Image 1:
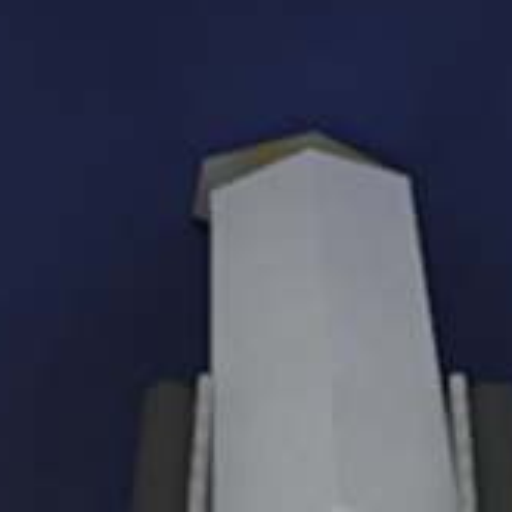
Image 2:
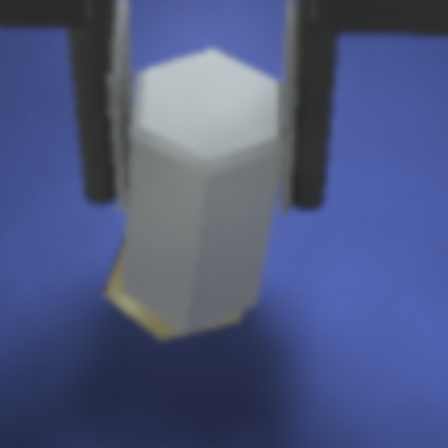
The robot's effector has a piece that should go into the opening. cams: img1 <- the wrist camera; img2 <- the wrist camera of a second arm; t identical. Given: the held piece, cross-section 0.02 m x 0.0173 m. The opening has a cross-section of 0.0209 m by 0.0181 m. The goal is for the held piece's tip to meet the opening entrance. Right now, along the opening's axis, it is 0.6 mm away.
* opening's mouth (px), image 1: (295, 203)
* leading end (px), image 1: (309, 208)
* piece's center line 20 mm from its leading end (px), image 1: (327, 428)
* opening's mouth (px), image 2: (180, 275)
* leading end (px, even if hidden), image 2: (190, 273)
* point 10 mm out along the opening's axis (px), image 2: (181, 226)
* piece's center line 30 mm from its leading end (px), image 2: (209, 112)
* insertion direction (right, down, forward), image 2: [0.06, 0.68, 0.73]
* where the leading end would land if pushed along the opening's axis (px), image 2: (190, 276)
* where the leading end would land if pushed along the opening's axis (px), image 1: (309, 203)
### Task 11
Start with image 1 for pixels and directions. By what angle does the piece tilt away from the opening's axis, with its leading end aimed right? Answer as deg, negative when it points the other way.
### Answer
-3
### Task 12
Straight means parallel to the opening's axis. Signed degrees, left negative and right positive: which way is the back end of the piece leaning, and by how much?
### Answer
+3°
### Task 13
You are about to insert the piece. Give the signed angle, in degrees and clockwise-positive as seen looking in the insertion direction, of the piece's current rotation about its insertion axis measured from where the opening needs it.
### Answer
-10°
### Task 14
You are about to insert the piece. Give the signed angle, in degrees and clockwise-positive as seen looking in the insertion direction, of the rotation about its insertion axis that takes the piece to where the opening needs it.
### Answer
+10°
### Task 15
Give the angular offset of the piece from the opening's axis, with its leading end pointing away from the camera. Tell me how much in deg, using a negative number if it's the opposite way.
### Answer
1
